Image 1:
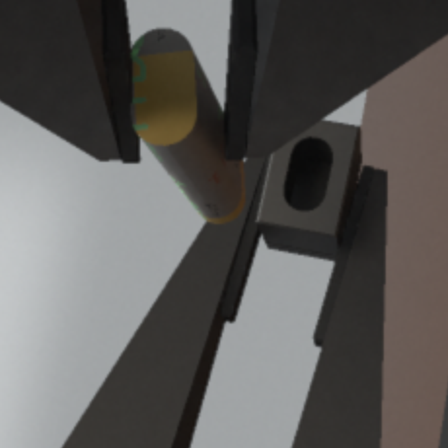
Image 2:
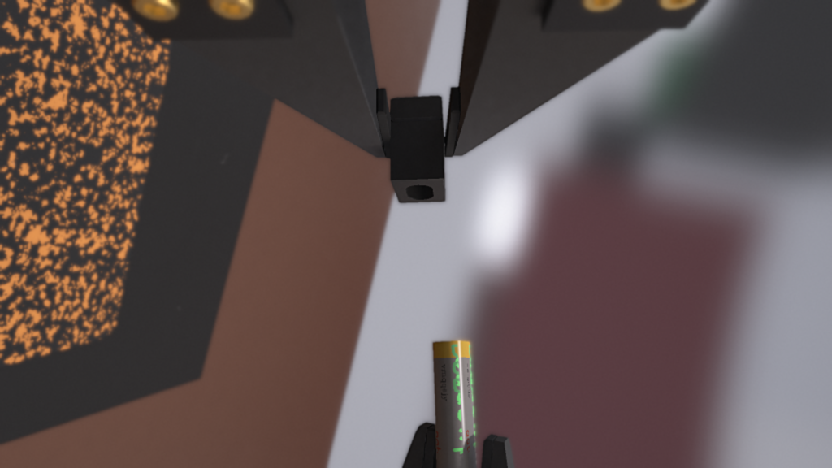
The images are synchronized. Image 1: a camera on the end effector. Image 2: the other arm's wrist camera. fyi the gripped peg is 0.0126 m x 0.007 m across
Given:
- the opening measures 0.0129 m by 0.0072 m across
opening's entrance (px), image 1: (308, 174)
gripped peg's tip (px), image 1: (218, 178)
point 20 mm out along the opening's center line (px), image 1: (301, 140)
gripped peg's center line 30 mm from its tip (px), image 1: (179, 113)
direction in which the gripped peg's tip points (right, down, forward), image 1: [0.16, 0.11, 0.98]
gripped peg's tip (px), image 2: (451, 341)
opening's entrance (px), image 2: (419, 192)
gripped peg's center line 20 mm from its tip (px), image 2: (455, 435)
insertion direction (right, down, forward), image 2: [-0.01, -0.97, 0.23]
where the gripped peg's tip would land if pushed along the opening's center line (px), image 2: (447, 176)
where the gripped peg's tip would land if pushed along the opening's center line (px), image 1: (248, 237)
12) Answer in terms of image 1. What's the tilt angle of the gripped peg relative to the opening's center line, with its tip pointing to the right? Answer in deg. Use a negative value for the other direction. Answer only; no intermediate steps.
1
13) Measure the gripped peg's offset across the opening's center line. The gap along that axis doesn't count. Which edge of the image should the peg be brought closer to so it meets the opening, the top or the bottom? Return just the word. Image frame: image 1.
top
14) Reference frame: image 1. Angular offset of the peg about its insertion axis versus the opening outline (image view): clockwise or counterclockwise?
counterclockwise
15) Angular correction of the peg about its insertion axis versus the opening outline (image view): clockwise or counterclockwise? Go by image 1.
clockwise
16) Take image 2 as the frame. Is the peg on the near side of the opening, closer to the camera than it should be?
Yes
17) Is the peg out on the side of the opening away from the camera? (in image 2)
No
